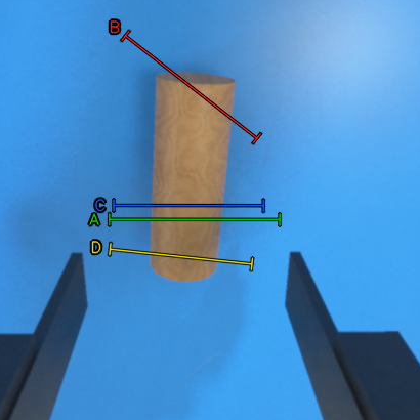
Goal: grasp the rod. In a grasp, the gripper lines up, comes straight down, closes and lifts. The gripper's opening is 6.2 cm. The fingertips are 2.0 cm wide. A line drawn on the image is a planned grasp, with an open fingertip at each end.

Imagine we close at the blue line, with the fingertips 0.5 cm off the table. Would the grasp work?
Yes.
